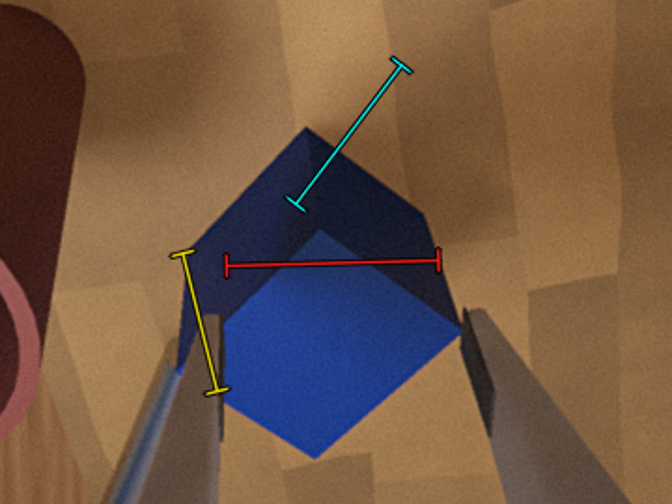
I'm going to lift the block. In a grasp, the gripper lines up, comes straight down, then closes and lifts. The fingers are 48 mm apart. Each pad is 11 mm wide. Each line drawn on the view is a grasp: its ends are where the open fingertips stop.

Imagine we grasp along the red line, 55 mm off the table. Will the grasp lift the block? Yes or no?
No
